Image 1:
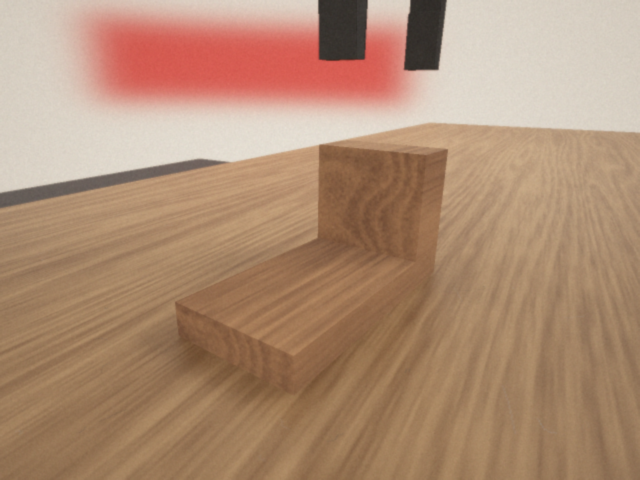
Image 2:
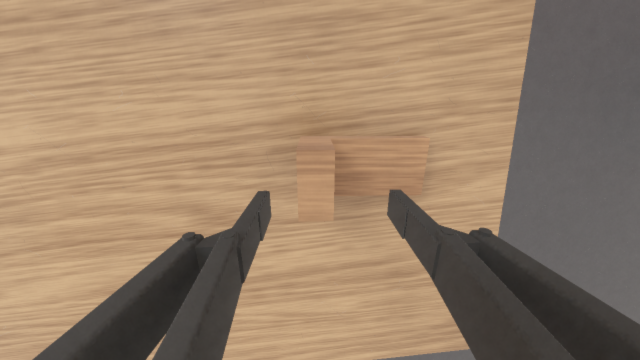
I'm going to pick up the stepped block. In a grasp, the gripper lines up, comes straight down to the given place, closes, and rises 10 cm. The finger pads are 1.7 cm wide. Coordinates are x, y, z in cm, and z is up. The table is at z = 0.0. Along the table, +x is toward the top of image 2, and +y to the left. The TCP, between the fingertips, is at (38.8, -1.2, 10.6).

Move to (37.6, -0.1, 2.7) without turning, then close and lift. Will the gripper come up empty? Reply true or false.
false

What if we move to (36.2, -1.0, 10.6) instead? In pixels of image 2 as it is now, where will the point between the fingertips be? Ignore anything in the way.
(326, 239)

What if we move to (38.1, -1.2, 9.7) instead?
(328, 207)

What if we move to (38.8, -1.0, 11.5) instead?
(327, 209)
